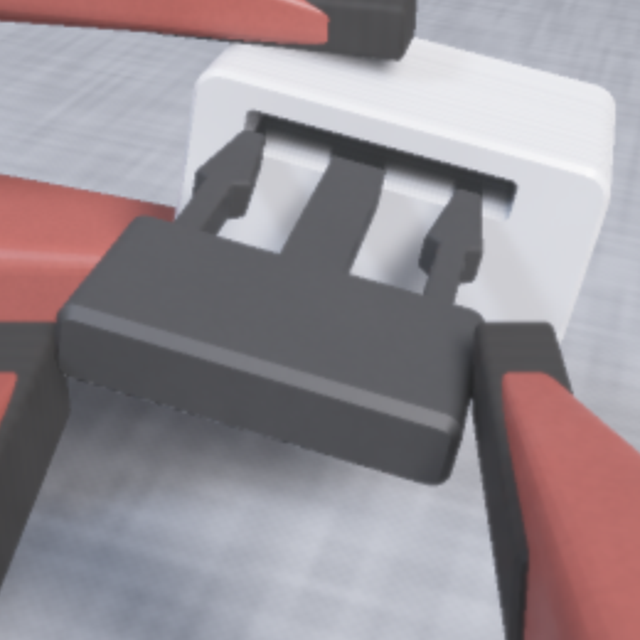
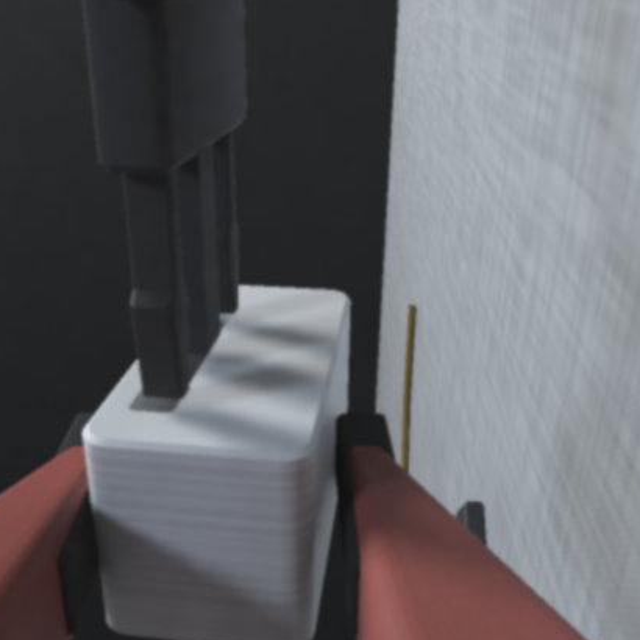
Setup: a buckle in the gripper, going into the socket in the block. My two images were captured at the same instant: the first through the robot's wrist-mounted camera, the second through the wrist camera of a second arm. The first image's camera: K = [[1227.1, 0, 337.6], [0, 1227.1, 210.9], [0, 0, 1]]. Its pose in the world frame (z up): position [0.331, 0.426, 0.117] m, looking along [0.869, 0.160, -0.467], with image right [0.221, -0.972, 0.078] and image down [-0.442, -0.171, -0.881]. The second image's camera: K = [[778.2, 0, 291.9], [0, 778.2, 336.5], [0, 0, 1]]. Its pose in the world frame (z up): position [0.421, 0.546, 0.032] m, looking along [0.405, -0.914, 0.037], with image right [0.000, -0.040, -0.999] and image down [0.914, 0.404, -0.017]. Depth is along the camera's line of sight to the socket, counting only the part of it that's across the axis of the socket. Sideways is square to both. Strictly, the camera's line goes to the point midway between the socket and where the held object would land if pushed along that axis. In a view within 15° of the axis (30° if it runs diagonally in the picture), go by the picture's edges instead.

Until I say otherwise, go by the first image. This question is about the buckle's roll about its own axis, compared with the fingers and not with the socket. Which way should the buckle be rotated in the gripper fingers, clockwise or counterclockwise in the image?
Counterclockwise
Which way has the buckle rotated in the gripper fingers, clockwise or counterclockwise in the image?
Clockwise
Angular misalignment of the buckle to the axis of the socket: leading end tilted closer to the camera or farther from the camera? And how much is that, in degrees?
0°
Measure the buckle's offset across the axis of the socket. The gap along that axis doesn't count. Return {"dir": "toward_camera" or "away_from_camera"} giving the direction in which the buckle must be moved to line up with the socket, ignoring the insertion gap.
{"dir": "toward_camera"}
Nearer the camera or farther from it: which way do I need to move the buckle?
Nearer the camera.
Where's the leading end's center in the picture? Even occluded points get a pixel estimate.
(356, 180)
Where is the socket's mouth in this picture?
(377, 165)
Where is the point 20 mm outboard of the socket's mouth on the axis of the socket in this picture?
(342, 238)
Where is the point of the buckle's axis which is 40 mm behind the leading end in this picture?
(271, 354)
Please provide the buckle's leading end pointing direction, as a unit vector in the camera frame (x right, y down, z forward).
[0.22, -0.44, 0.87]
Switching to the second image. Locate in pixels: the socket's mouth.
(188, 351)
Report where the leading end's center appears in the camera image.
(196, 345)
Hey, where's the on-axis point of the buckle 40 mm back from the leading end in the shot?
(178, 36)
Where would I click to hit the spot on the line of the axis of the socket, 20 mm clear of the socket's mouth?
(179, 214)
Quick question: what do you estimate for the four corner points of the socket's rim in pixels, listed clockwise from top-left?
(200, 305), (235, 307), (172, 413), (126, 410)
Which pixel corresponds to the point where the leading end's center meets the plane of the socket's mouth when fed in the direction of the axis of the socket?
(197, 358)
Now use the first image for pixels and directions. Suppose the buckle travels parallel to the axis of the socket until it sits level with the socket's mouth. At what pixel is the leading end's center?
(359, 173)
